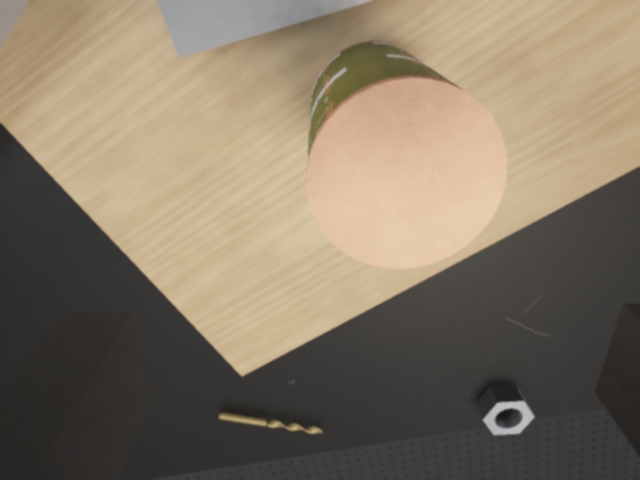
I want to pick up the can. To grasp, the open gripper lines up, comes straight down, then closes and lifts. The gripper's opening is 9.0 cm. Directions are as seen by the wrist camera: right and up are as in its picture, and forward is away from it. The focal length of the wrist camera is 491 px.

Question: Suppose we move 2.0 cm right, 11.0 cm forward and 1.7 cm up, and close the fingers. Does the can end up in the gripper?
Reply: No.
